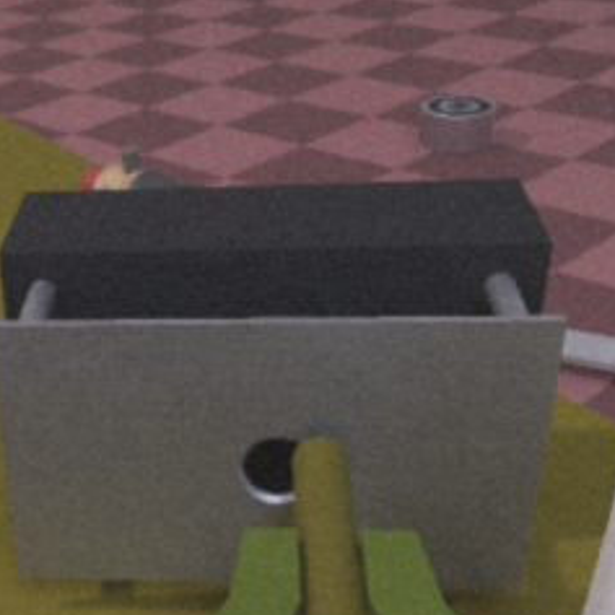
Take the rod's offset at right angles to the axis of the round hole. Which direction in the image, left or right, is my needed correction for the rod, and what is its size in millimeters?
Left, 7.3 mm
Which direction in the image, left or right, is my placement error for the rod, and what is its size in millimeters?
Right, 7.3 mm
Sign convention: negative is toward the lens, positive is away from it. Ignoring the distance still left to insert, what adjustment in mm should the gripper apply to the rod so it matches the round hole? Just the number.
3.2
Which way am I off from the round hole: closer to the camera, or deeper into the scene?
Closer to the camera.
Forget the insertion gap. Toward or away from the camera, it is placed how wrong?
Too much toward the camera
